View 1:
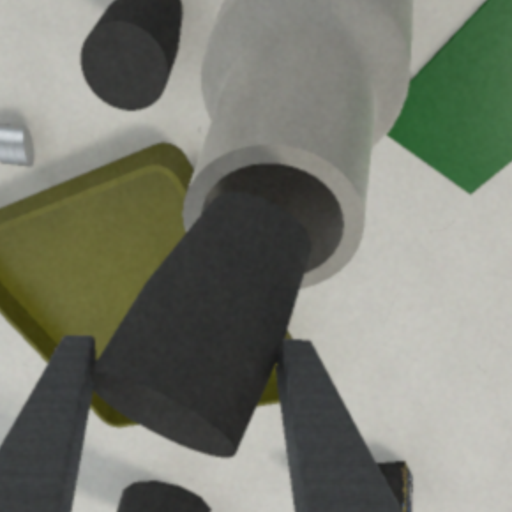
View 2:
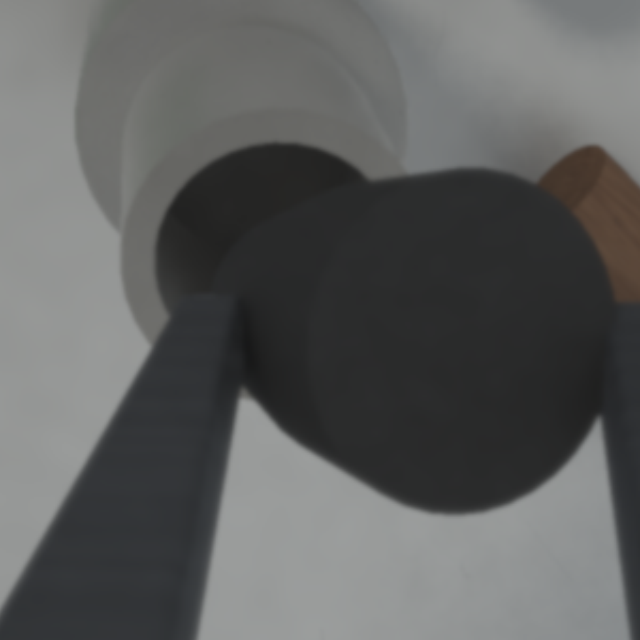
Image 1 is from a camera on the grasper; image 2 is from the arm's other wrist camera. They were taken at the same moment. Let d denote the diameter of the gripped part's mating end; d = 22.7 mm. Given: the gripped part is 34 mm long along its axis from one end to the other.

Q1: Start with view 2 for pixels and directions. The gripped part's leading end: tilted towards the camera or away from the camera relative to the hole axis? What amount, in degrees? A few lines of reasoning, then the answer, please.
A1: Leading end at (300, 310)
30 mm back along its center line: (445, 339)
If it were straight, that would be at (344, 473)
The difference has a component of 87.1 px towards the camera
At about 12.13 px/mm, that's 87.1 / 12.13 = 7.2 mm
Its back end leans asin(7.2 / 30) = 14° that way, so its leading end points away from the camera
So: away, 14 degrees

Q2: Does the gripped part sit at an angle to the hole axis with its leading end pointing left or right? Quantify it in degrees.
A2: left, 18 degrees

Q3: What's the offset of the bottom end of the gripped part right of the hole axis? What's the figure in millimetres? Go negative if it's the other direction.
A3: 0.8

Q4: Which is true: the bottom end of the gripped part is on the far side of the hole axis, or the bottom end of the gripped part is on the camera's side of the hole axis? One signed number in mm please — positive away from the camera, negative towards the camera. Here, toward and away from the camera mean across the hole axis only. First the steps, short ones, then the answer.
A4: View 2: leading end at (300, 310), hole at (278, 262)
View 1: leading end at (259, 230), hole at (270, 225)
Let g be the gap along the axis, d the offset away from view 2's camera, and s the offset to the right in view 2
s ≈ 0.8 mm
In view 2 it looks 4.6 mm out along the axis: 0.37 g + 0.93 d - 0.01 s = 4.6
In view 1 it looks 1.2 mm out along the axis: 0.63 g - 0.75 d + 0.21 s = 1.2
Solving: g = 5.1 mm, d = 2.9 mm
So: 2.9
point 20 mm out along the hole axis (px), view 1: (251, 312)
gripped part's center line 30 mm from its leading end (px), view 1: (172, 394)
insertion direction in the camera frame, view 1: [0.23, -0.79, 0.57]
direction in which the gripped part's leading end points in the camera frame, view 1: [0.46, -0.86, 0.24]
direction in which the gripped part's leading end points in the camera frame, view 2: [-0.39, -0.15, 0.91]
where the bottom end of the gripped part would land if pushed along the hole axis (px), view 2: (294, 289)
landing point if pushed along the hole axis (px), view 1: (263, 210)

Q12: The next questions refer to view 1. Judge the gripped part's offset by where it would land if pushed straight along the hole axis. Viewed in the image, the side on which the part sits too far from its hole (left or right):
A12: Left

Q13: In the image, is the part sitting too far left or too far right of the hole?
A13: Left

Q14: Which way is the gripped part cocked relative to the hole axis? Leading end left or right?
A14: right

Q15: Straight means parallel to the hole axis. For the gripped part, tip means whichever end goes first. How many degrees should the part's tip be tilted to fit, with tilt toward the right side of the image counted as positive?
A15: -14°
